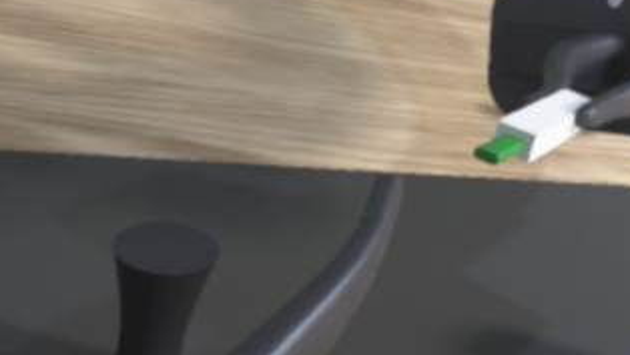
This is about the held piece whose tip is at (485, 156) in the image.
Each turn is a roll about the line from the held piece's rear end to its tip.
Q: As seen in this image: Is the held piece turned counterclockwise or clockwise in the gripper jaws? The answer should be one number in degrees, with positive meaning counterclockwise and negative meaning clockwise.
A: -14

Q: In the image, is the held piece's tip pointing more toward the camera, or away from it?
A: toward

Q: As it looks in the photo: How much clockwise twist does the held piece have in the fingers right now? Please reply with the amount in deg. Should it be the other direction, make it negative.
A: 14

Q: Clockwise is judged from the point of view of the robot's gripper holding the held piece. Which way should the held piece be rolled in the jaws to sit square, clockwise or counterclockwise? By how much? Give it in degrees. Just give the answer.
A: clockwise, 14°
